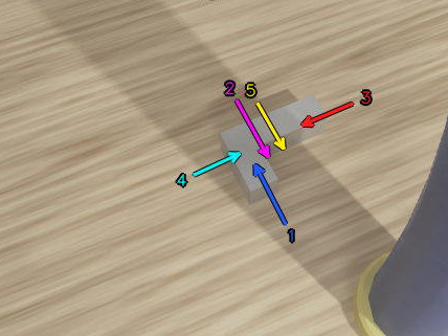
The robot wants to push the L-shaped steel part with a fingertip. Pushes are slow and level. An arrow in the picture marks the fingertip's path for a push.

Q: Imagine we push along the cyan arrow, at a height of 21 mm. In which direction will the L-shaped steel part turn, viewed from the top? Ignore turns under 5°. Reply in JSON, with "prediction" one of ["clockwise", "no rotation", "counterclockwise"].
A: {"prediction": "no rotation"}
